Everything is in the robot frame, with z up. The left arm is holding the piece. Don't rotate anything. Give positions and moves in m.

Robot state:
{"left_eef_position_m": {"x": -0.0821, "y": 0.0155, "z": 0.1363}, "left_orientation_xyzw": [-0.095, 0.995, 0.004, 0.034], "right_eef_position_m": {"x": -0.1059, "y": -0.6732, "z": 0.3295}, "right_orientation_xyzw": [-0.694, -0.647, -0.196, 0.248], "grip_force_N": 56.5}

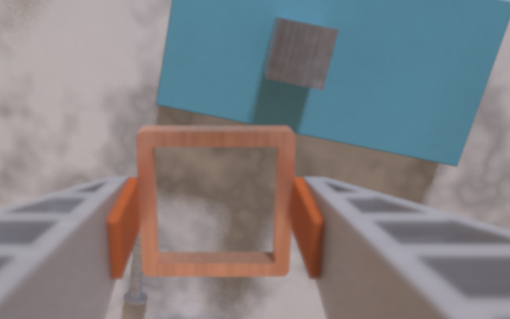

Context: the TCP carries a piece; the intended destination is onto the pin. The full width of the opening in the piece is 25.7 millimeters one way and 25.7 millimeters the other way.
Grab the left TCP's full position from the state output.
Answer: {"x": -0.0821, "y": 0.0155, "z": 0.1363}
